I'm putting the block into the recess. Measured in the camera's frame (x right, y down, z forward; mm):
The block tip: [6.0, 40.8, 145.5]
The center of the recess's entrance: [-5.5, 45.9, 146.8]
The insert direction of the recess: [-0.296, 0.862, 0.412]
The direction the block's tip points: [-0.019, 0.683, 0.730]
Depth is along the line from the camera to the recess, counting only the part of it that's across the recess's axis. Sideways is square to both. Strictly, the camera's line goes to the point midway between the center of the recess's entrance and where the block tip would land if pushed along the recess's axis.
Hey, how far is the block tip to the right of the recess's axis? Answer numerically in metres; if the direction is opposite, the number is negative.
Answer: 0.0089

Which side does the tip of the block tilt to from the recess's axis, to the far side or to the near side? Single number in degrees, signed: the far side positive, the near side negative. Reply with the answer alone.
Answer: 25

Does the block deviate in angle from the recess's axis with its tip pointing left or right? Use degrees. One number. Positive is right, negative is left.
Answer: 9

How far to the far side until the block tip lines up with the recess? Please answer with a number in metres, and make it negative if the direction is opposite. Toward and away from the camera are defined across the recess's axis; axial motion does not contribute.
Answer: -0.0035
